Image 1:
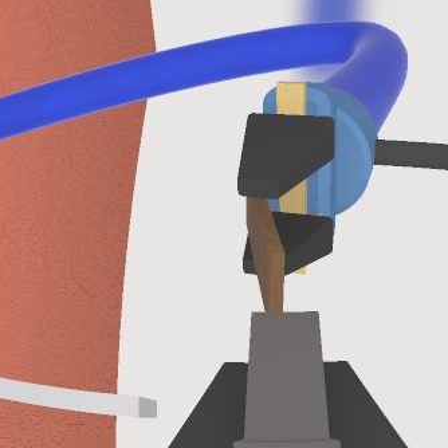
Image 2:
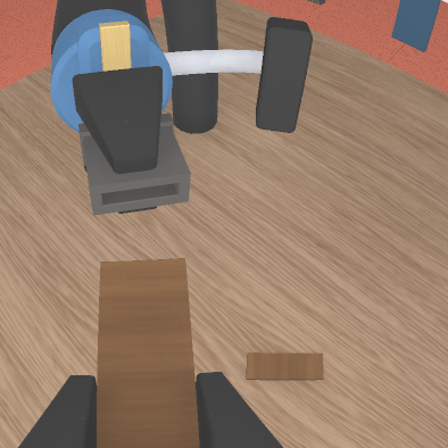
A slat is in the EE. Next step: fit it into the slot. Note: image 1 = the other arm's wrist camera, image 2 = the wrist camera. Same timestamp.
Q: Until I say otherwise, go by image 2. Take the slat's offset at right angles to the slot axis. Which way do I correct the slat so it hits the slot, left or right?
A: right
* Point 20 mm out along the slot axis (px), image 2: (151, 236)
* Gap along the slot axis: 28 mm
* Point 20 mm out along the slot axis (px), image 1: (284, 303)

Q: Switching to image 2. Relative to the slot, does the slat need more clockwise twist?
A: Yes.

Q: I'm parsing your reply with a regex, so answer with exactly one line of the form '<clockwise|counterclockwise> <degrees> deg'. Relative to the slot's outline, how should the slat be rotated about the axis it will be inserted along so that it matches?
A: clockwise 3 deg
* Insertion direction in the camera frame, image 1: [0.02, 0.41, -0.91]
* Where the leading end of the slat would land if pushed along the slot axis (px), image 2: (129, 201)

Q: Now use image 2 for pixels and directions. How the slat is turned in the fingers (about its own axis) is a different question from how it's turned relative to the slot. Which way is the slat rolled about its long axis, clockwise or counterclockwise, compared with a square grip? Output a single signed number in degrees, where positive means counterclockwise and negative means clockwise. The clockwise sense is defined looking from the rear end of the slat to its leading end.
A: 3
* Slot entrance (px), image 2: (141, 194)
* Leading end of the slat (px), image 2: (143, 263)

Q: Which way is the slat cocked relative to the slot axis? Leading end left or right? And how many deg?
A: 11 degrees right
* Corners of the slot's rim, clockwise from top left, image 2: (101, 194), (178, 183), (178, 195), (103, 205)
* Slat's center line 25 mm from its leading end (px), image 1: (265, 251)

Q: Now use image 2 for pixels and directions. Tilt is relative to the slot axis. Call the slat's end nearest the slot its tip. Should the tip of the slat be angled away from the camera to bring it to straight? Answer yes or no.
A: yes

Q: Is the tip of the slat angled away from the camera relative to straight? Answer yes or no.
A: no

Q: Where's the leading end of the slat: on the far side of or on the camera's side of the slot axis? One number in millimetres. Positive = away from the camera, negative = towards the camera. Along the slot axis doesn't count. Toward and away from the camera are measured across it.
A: 2
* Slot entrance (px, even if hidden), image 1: (285, 362)
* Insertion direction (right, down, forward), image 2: [-0.20, -0.64, 0.75]
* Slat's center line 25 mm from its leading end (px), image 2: (145, 339)
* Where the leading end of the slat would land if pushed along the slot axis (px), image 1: (276, 373)
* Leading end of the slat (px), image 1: (276, 293)

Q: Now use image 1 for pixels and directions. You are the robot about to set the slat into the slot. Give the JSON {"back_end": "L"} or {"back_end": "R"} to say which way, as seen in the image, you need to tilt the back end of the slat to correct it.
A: {"back_end": "R"}

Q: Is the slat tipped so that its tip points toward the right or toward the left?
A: Its tip points toward the right.
